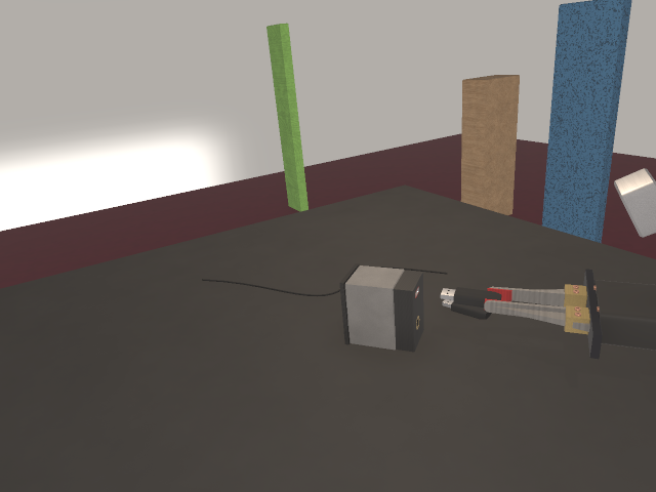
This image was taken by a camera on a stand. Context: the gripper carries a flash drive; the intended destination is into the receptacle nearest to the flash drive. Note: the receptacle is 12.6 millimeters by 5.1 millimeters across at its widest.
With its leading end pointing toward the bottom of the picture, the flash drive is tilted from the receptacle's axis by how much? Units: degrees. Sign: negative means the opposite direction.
-2
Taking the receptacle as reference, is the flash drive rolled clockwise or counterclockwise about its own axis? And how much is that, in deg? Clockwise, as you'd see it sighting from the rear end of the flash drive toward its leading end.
Can't tell exactly from this view: probably between 12° clockwise and 24° counterclockwise. I'd look again from closer, or from another side.
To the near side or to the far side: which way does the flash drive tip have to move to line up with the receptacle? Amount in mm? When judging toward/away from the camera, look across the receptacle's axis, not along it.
Can't tell exactly from this view: somewhere between 1.0 mm to the far side and 20.0 mm to the far side. A closer look or another angle would help.
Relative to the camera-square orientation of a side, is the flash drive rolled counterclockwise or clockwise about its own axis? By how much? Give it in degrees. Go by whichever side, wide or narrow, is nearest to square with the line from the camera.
Can't tell exactly from this view: probably between 12° counterclockwise and 48° counterclockwise. A closer look or another angle would help.
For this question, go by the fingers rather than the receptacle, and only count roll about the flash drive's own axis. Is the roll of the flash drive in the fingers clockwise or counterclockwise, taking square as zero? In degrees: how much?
Hard to tell from this view: probably between 30° clockwise and 6° counterclockwise. I'd look again from closer, or from another side.
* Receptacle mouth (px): [417, 292]
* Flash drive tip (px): [441, 293]
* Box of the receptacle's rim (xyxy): [415, 286, 418, 297]
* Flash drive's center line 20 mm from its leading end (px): [464, 296]
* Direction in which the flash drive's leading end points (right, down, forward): [-0.93, -0.10, 0.37]
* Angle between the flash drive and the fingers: 2°
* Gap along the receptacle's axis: 23.3 mm
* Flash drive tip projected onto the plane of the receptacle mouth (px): [416, 290]
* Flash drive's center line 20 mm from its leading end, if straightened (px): [464, 295]
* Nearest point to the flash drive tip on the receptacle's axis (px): [442, 294]
